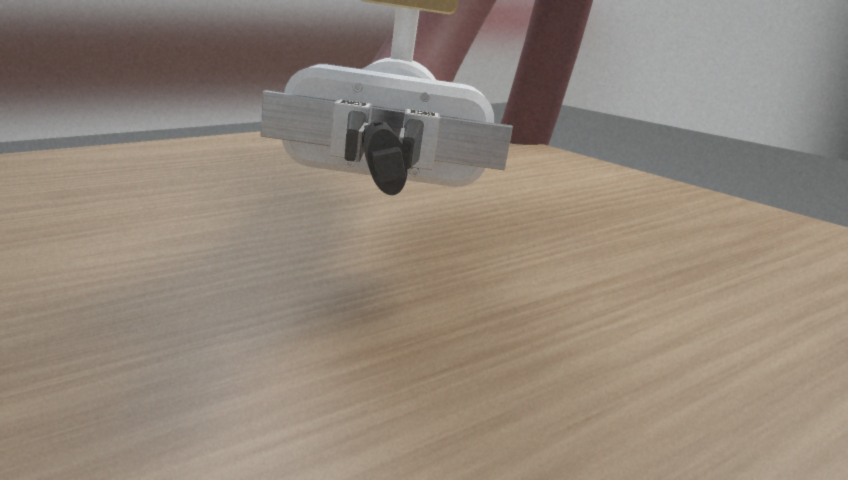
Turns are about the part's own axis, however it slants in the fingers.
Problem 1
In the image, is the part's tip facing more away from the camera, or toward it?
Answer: toward

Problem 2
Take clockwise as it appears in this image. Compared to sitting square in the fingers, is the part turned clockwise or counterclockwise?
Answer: counterclockwise
